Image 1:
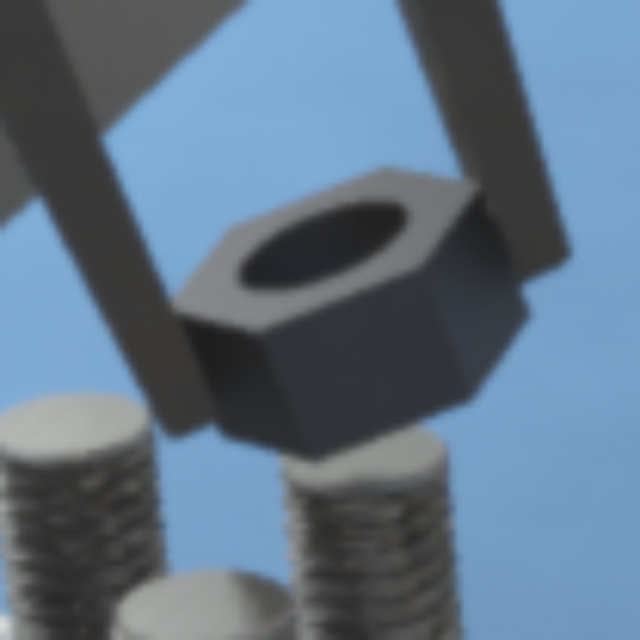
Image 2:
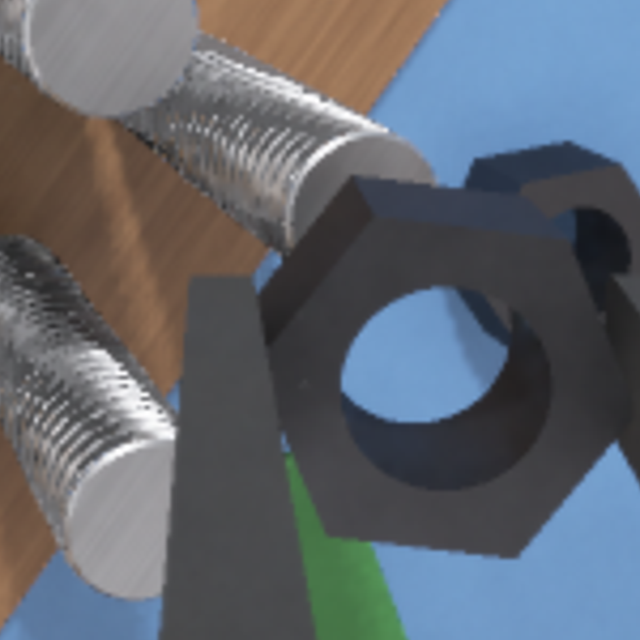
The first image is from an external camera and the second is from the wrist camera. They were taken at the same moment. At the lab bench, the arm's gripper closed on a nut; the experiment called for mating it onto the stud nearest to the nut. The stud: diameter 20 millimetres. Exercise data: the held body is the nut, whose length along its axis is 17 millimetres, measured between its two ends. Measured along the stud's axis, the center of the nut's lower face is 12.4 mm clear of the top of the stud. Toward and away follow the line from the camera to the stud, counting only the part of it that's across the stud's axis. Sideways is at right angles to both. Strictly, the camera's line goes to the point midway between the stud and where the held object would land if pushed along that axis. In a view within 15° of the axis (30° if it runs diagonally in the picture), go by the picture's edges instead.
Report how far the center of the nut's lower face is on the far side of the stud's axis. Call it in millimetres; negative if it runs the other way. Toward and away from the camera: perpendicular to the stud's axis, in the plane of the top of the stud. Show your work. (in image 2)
Image 2: leading end at x=415, y=331, stud at x=366, y=214
Image 1: leading end at x=377, y=379, stud at x=363, y=452
Let g be the gap along the axis, d the offset away from image 2's camera, and s the offset downward in image 2
s ≈ 7.1 mm
In image 2 it looks 11.0 mm out along the axis: 0.49 g + 0.87 d - 0.03 s = 11.0
In image 1 it looks 7.9 mm out along the axis: 0.92 g - 0.17 d - 0.35 s = 7.9
Solving: g = 12.4 mm, d = 5.9 mm
So: 5.9

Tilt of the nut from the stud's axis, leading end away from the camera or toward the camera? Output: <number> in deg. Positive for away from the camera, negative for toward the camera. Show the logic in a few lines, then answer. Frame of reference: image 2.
Leading end at x=415, y=331
10 mm back along its center line: x=433, y=364
If it were straight, that would be at x=460, y=366
The difference has a component of 20.8 px toward the camera
At about 8.58 px/mm, that's 20.8 / 8.58 = 2.4 mm
Its rear end leans asin(2.4 / 10) = 14° that way, so its leading end points away from the camera
So: 14

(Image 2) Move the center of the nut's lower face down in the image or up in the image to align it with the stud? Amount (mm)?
up, 7.1 mm
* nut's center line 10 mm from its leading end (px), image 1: x=345, y=301
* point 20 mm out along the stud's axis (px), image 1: x=349, y=287
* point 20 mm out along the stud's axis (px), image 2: x=448, y=270
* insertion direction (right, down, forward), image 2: [-0.28, -0.15, 0.95]
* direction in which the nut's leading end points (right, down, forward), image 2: [0.00, -0.12, 0.99]
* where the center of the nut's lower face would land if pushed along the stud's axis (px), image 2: x=367, y=293
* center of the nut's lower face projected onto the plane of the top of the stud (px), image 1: x=386, y=481
